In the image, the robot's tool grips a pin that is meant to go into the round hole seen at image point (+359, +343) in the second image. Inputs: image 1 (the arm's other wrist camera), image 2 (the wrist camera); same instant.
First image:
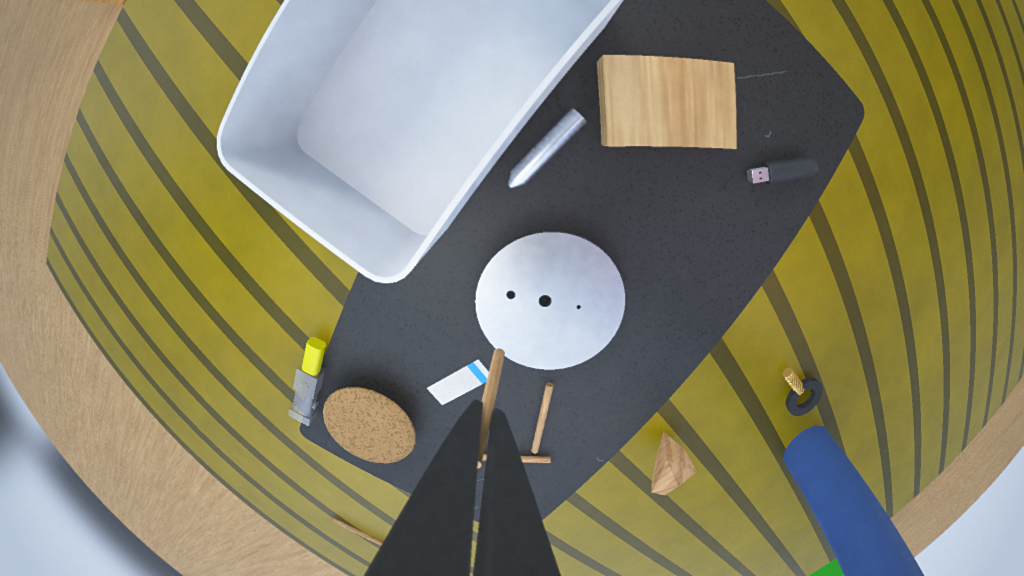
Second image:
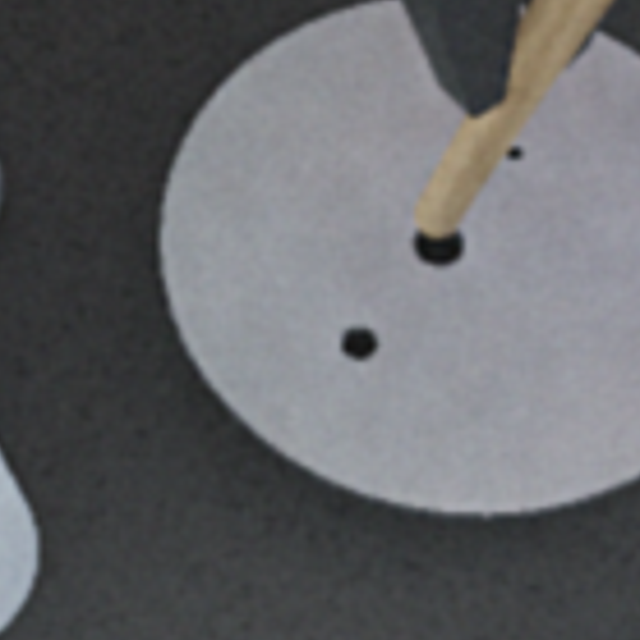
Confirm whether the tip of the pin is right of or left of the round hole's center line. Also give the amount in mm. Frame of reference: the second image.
Right, 6.3 mm
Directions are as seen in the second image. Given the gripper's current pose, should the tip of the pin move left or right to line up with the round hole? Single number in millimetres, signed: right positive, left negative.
-6.3
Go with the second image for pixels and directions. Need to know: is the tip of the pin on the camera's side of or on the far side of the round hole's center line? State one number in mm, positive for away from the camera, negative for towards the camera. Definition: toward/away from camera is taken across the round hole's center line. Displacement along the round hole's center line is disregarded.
-4.3
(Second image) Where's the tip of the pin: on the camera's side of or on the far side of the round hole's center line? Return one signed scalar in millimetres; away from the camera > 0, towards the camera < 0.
-4.3
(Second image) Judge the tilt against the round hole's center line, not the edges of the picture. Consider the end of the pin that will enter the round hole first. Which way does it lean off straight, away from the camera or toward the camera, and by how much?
Away from the camera, 5°
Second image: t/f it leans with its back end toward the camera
true
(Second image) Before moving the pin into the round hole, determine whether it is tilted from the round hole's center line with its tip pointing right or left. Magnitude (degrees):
Left, 6 degrees
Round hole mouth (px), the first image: (510, 294)
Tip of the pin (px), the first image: (499, 352)
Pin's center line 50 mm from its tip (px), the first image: (481, 433)
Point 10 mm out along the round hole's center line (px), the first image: (509, 301)
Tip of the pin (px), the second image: (436, 215)
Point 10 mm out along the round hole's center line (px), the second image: (363, 317)
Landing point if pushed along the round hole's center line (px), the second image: (398, 377)
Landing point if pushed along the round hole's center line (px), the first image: (506, 306)
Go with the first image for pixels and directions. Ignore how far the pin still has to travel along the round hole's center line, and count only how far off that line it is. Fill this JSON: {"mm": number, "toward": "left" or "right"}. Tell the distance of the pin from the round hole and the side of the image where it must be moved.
{"mm": 1.5, "toward": "right"}
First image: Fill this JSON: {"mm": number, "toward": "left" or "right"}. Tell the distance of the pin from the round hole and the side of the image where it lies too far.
{"mm": 1.5, "toward": "left"}
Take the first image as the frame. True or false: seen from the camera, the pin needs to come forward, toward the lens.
True
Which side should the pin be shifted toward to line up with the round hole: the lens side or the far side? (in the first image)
the lens side
